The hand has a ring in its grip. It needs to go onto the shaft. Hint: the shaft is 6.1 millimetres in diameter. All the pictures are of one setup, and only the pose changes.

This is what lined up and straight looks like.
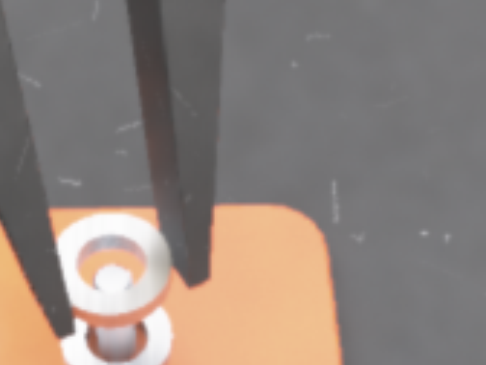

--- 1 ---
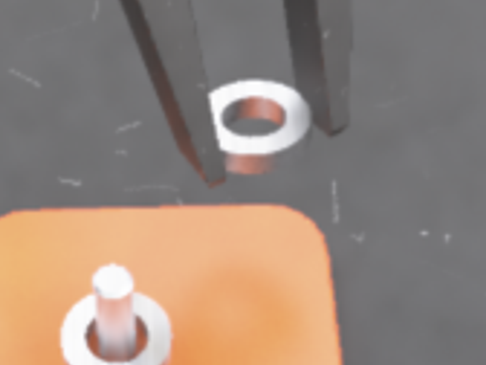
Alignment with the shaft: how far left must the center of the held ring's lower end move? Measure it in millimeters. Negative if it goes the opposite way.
+21.2

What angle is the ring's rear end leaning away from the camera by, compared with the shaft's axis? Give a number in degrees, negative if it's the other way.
+10

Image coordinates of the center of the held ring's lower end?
(253, 137)

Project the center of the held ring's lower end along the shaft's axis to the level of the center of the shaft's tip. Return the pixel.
(252, 156)

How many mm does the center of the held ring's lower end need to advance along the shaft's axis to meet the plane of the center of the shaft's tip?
4.4 mm

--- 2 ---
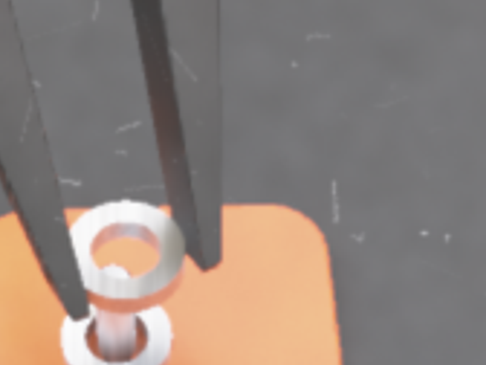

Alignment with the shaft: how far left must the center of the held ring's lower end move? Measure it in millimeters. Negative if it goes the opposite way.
+2.2

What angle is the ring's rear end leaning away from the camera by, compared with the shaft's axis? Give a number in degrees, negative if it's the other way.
+2

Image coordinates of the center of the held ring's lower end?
(125, 265)

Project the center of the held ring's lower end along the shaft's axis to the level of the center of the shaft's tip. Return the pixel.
(126, 267)

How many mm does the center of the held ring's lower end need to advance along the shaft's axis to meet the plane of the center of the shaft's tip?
0.4 mm

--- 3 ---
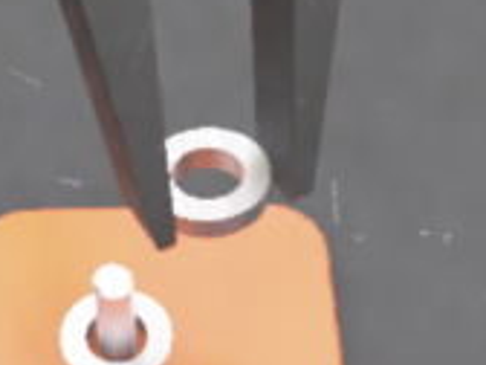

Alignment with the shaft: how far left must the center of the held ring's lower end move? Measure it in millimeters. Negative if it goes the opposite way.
+14.2

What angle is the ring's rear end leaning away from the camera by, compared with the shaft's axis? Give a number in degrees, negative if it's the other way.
+6

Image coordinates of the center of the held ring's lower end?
(208, 193)

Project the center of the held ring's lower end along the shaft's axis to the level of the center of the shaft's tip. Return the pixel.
(206, 243)

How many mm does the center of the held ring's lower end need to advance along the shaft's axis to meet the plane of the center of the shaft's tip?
12.1 mm

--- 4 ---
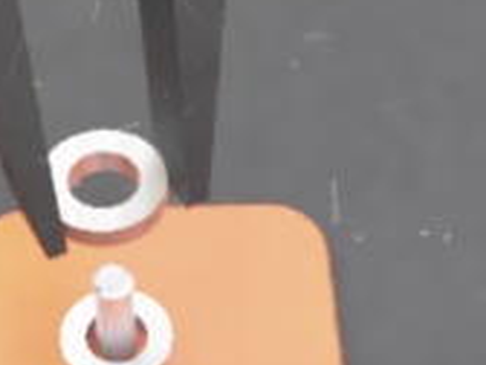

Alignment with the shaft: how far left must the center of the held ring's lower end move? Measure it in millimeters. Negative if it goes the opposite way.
-0.1

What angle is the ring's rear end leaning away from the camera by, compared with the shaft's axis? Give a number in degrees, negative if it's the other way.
+1

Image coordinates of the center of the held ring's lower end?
(105, 198)

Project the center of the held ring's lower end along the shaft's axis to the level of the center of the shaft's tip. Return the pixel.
(109, 250)

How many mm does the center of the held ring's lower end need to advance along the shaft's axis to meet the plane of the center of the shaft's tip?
12.7 mm
